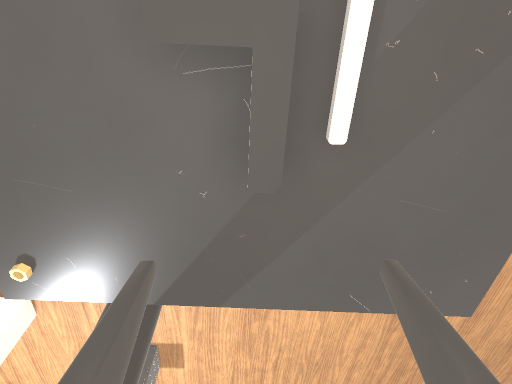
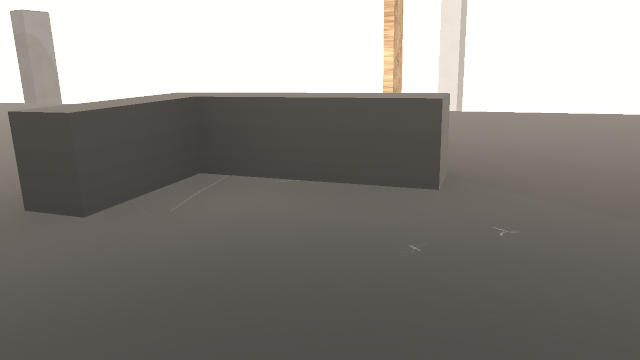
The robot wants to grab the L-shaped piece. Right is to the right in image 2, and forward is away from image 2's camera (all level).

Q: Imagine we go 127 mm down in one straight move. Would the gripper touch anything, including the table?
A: No
